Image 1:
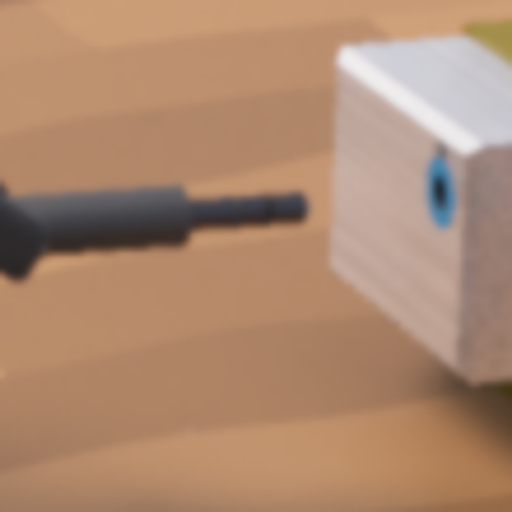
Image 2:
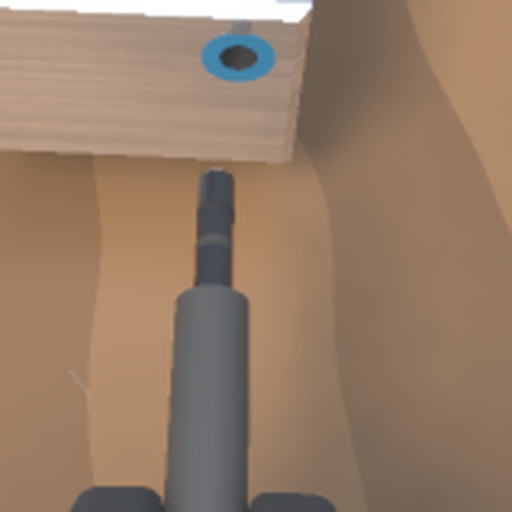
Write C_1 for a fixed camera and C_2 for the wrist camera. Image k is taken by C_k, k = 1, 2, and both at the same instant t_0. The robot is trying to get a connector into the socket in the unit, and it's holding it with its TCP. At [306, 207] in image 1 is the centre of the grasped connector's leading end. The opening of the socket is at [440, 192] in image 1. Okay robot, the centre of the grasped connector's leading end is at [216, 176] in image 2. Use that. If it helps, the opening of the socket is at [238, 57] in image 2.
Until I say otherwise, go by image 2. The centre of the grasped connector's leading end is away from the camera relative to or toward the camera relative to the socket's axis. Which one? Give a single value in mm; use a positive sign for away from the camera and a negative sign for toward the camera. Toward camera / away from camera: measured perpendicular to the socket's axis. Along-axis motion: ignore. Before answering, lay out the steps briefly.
Image 2: tip at [216, 176], socket at [238, 57]
Image 1: tip at [306, 207], socket at [440, 192]
Let g be the gap along the axis, d the offset away from image 2's camera, and s the offset to the right in image 2
s ≈ -1.8 mm
In image 2 it looks 11.4 mm out along the axis: 0.75 g + 0.66 d + 0.01 s = 11.4
In image 1 it looks 0.2 mm across the axis (down is positive): 0.95 d + 0.31 s = 0.2
Solving: g = 14.5 mm, d = 0.8 mm
=> 0.8

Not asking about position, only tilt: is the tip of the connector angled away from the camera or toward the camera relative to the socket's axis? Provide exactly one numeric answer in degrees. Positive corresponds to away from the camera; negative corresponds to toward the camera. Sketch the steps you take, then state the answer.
Tip at [216, 176]
30 mm back along its center line: [206, 486]
If it were straight, that would be at [206, 490]
The difference has a component of 4.1 px toward the camera
At about 5.3 px/mm, that's 4.1 / 5.3 = 0.8 mm
Its back end leans asin(0.8 / 30) = 2° that way, so its tip points away from the camera
=> 2
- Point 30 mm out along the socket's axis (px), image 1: [173, 217]
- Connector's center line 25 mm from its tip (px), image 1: [81, 222]
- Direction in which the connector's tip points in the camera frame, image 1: [0.92, -0.04, 0.38]
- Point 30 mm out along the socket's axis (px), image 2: [233, 319]
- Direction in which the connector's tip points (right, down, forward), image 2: [0.02, -0.68, 0.73]
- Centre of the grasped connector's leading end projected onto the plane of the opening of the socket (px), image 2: [220, 62]
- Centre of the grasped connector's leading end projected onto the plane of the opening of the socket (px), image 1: [433, 195]
